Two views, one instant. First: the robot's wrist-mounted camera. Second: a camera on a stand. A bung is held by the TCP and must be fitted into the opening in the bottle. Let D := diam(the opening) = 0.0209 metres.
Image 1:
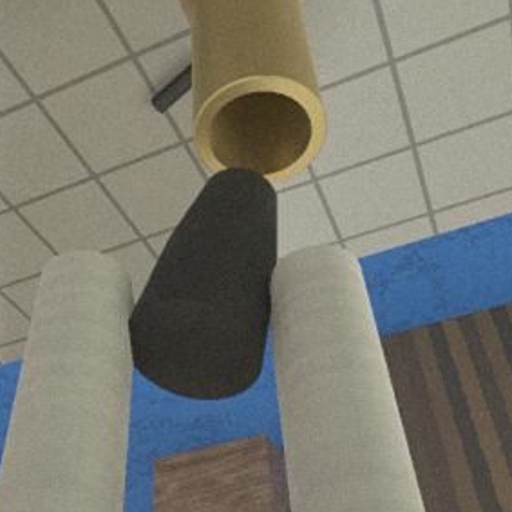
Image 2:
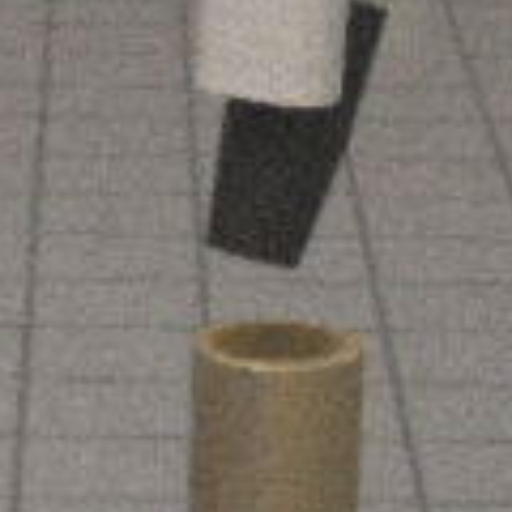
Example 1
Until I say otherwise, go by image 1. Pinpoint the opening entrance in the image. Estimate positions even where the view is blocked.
(259, 136)
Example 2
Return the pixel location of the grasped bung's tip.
(239, 201)
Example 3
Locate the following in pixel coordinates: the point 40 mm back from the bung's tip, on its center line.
(195, 342)
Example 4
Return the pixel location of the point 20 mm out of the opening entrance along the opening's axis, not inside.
(268, 203)
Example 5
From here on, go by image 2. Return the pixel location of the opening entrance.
(277, 342)
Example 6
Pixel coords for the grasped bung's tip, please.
(251, 255)
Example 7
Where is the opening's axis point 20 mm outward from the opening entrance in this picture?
(280, 217)
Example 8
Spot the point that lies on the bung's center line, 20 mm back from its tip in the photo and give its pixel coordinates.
(284, 131)
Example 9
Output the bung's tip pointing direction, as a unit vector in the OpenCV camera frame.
[-0.25, 0.95, 0.17]
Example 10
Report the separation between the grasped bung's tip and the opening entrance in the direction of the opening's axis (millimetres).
12.1 mm
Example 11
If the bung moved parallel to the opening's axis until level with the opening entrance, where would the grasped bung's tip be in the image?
(249, 329)
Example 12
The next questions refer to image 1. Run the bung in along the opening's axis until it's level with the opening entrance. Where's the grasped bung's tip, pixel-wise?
(236, 161)
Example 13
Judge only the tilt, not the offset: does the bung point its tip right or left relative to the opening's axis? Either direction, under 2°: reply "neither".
Right
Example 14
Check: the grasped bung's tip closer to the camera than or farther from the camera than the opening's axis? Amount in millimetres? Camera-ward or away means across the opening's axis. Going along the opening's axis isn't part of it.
Farther, 5.9 mm
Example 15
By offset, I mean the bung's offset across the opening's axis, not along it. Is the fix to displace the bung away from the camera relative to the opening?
No
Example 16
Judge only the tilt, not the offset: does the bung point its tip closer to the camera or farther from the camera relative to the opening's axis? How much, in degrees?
Farther, 11°
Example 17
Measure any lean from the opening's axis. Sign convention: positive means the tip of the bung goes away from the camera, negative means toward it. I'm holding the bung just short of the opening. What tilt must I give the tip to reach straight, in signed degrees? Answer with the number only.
-11
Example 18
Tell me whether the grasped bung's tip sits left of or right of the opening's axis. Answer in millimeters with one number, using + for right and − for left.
-5.3
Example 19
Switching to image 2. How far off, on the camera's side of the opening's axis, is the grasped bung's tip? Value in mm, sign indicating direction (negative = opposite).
-6.6
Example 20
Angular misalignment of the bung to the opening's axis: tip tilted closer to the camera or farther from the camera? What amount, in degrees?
Closer, 9°
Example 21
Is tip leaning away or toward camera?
toward
